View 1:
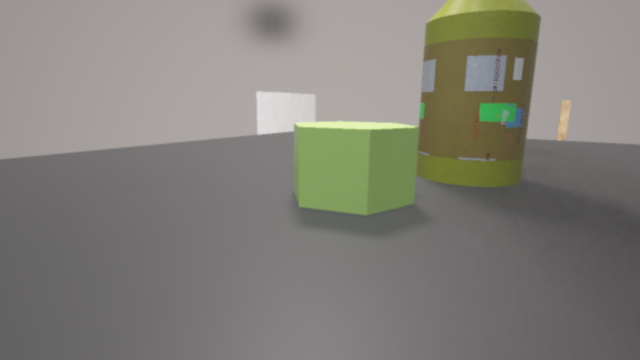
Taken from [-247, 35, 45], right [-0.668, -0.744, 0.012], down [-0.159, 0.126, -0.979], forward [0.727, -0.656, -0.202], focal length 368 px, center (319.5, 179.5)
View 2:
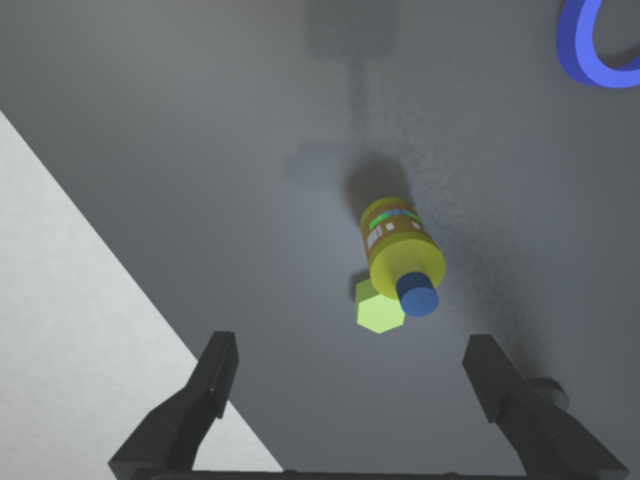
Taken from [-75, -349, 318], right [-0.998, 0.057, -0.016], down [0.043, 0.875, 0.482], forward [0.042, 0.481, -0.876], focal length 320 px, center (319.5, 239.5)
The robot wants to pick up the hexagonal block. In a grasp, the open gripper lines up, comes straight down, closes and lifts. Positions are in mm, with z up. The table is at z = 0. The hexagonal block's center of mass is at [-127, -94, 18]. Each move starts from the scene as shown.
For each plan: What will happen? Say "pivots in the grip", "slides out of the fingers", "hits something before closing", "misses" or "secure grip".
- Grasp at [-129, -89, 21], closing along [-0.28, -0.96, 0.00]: secure grip
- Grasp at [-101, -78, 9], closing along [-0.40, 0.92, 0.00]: slides out of the fingers
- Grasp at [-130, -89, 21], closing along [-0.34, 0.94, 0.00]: secure grip
